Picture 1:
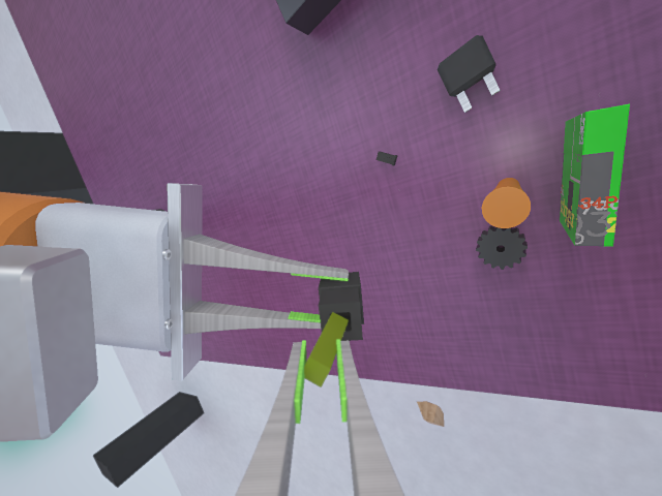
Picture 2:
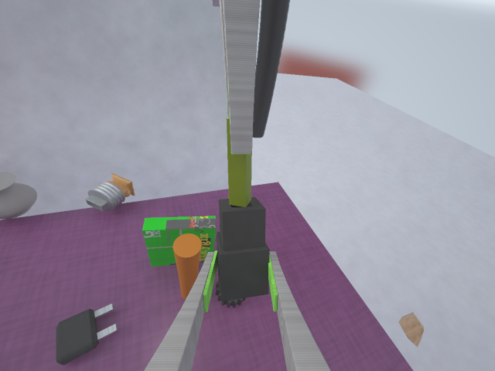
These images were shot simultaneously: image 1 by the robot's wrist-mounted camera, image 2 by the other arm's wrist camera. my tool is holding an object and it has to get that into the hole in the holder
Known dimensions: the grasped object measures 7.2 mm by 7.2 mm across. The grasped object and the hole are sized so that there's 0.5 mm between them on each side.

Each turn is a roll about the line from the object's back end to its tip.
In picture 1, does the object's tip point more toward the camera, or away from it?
Away
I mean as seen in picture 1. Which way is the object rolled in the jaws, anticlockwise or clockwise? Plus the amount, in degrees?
25.6 degrees clockwise
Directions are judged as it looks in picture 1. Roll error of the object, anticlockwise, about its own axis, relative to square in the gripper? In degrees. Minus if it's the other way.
-25.6
